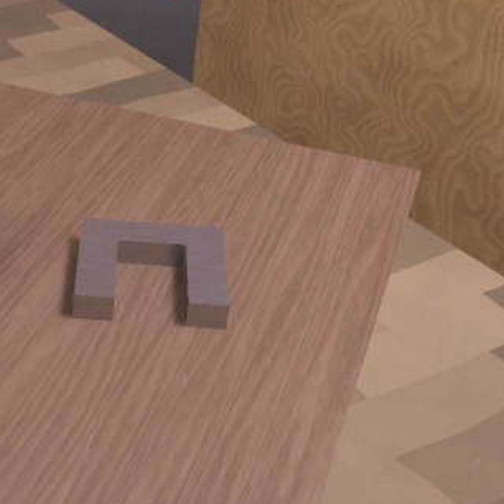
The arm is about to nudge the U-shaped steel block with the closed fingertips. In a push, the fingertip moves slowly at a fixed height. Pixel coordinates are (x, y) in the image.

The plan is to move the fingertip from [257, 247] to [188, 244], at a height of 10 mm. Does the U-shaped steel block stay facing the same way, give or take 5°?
No
